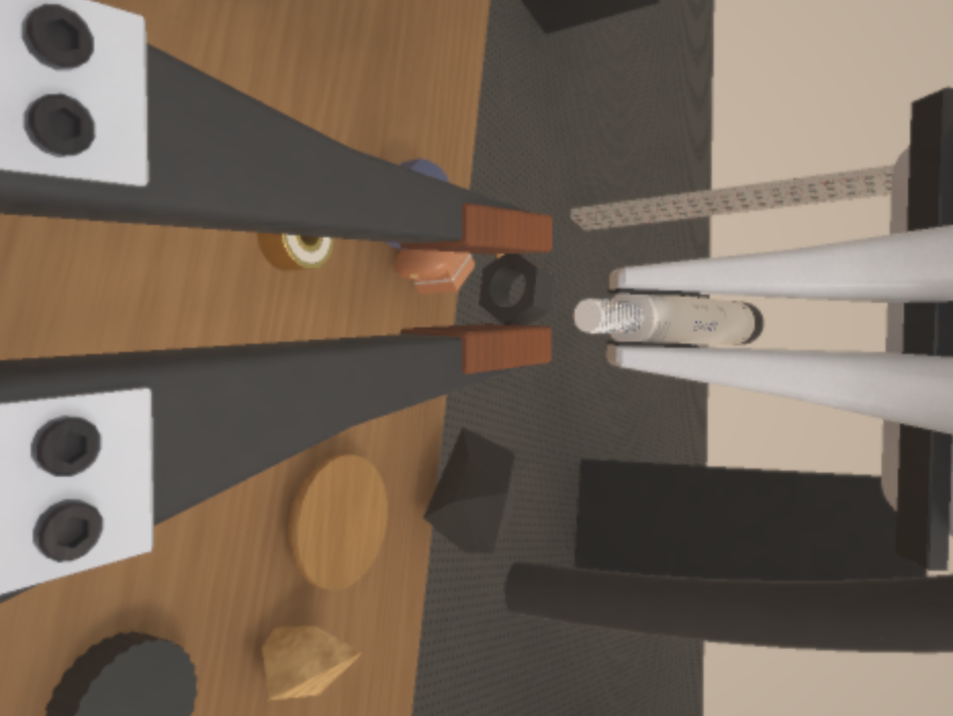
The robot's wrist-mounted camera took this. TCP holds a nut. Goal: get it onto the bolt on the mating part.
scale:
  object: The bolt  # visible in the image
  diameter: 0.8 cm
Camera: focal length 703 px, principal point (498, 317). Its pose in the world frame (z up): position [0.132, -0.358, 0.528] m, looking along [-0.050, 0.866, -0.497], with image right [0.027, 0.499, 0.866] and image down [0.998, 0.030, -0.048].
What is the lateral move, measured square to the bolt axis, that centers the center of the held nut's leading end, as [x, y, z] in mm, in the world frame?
[4.0, 0.0, 0.0]
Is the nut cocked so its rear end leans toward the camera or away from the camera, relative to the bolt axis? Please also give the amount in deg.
Toward, 2°
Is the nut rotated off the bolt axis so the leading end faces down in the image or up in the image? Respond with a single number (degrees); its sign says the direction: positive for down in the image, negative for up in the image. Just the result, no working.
8
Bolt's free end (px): (587, 315)
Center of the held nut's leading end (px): (526, 293)
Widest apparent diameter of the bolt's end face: 33 px
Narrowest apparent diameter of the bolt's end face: 29 px
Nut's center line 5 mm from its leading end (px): (512, 288)
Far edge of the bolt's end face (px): (573, 314)
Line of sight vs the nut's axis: 35°
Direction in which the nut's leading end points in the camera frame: [0.57, 0.16, 0.81]
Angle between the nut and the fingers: 11°
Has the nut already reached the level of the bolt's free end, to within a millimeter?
No
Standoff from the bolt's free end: 24 mm
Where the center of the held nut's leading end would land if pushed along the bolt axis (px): (587, 298)
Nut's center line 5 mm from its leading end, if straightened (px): (511, 291)
